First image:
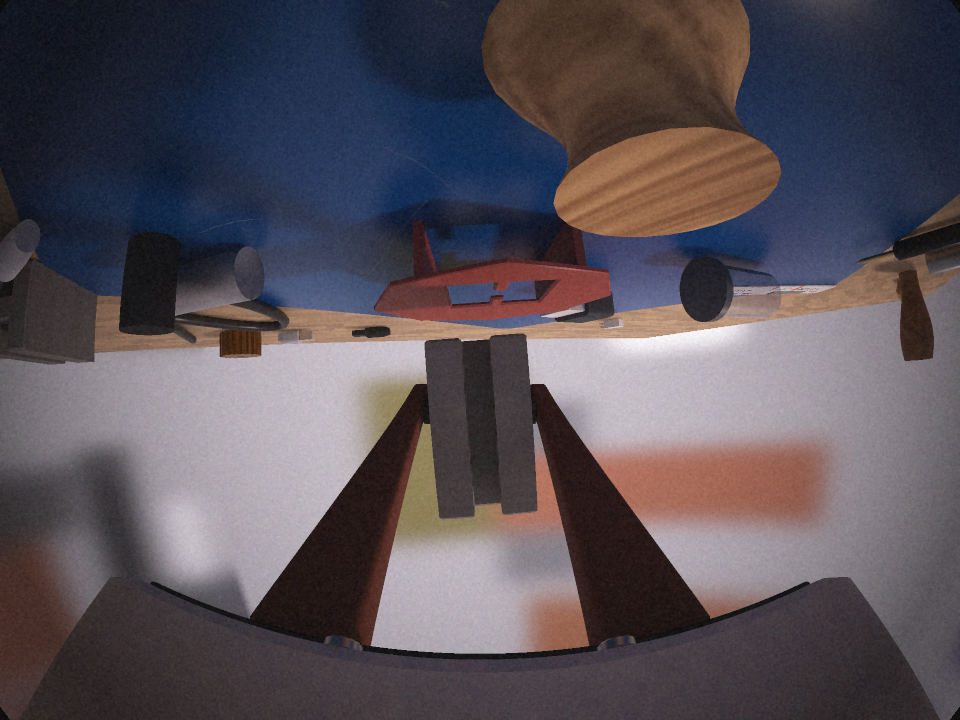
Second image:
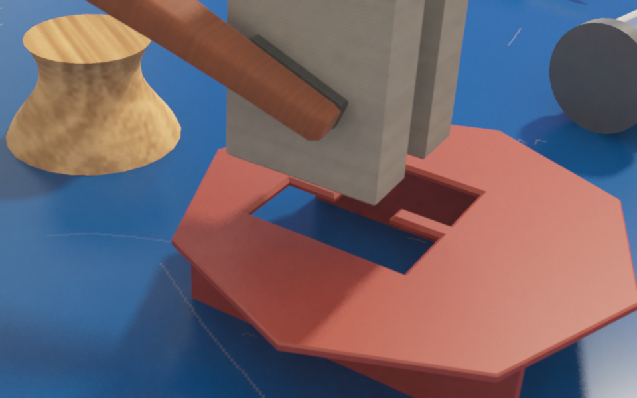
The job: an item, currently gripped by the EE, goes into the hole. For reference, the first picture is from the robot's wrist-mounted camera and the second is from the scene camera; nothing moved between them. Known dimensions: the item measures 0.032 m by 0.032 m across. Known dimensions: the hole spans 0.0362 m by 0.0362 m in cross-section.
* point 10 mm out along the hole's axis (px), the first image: [501, 322]
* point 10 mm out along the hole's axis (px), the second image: [371, 159]
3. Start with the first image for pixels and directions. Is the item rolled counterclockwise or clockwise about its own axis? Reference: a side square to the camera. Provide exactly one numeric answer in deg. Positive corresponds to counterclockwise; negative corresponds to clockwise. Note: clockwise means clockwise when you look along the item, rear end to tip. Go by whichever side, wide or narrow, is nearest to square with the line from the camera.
0
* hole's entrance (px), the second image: [367, 201]
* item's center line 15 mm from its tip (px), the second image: [345, 77]
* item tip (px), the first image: [475, 341]
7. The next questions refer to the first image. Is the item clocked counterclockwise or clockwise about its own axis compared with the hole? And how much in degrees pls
1 degree counterclockwise
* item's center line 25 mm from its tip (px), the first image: [480, 411]
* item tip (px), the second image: [340, 147]
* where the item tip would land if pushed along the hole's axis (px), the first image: [472, 295]
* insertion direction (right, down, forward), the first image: [-0.07, -1.00, 0.05]
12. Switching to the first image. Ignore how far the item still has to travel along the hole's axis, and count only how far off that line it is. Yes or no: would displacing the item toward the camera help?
No
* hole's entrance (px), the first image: [498, 295]
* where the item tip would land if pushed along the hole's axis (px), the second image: [335, 218]
